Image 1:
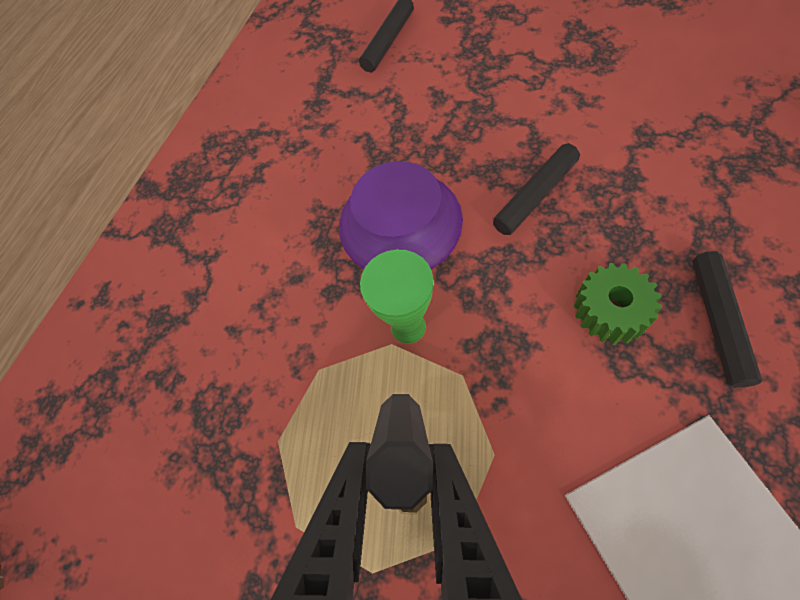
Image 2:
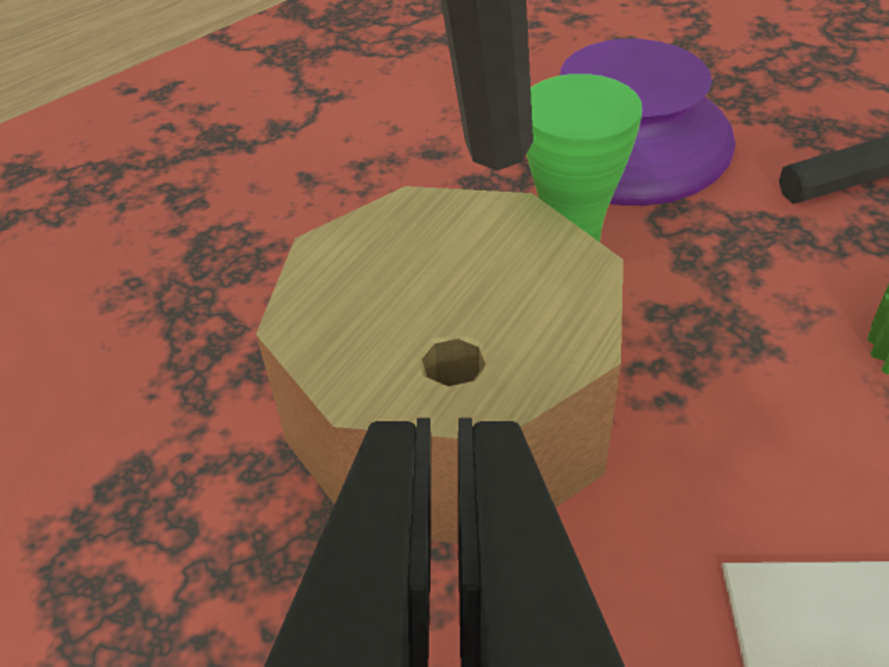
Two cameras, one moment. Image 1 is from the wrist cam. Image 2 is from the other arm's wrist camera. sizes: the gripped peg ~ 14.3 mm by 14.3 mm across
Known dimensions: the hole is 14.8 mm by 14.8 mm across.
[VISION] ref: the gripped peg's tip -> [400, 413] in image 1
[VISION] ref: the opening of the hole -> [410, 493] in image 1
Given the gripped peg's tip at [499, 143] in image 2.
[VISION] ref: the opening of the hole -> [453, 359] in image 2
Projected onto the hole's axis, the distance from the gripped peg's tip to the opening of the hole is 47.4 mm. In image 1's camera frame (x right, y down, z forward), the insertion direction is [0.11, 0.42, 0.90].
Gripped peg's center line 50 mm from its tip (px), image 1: [399, 446]
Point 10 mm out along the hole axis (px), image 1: [407, 492]
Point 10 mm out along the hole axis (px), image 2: [451, 331]
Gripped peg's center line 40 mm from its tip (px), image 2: [485, 20]
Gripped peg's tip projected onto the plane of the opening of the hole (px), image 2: [499, 295]
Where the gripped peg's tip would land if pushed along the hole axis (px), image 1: [411, 434]
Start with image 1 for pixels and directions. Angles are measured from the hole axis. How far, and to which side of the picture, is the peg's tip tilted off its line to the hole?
6° to the left
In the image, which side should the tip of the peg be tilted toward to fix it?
Right
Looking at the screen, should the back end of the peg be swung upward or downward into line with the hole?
upward
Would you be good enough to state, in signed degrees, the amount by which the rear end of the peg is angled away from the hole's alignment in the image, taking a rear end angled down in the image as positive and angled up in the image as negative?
+21°
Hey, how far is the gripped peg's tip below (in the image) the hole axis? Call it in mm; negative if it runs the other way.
-25
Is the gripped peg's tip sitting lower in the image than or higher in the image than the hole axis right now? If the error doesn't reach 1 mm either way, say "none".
Higher
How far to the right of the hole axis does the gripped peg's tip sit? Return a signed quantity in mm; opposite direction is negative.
1
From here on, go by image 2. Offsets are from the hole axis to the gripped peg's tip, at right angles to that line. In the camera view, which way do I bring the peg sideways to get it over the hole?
To the left
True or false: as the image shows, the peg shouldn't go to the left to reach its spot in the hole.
False
